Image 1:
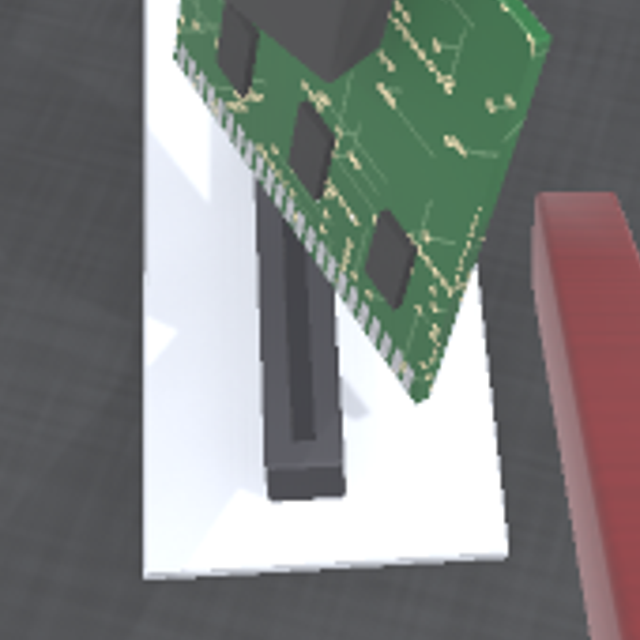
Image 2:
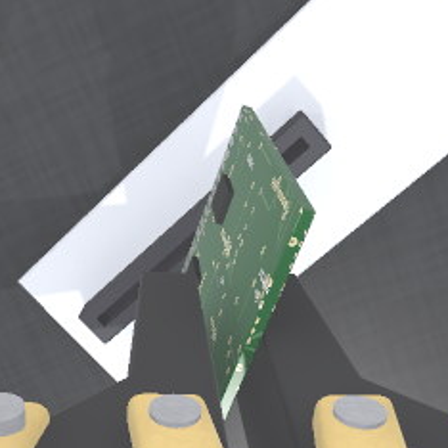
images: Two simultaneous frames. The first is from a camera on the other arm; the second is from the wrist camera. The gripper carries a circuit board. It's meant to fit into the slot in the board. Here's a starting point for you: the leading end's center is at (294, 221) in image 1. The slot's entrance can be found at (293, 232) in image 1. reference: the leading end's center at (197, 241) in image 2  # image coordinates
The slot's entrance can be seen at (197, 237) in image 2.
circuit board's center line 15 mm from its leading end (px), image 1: (313, 130)
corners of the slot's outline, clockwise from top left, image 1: (274, 51), (295, 50), (315, 440), (291, 441)
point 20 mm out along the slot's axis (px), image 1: (285, 111)
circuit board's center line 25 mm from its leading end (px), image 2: (207, 300)
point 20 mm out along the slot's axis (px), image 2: (190, 268)
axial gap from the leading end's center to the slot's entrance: 1.9 mm
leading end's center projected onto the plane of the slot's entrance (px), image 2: (198, 238)
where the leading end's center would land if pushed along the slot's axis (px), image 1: (295, 232)

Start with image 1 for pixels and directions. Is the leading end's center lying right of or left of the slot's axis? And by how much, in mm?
0.2 mm right

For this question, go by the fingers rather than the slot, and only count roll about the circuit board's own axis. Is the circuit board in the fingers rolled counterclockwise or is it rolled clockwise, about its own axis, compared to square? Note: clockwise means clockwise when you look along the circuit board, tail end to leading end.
clockwise

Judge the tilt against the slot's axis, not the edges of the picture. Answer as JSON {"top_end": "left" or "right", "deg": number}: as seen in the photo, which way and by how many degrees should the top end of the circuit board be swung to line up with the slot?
{"top_end": "left", "deg": 9}

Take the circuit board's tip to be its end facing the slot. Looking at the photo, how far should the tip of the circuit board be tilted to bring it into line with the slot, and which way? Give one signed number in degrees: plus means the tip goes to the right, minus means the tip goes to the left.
9°

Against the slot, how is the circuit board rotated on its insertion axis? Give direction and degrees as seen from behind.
Anticlockwise 29°

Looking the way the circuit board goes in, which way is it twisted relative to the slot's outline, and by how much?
Counterclockwise, 29°
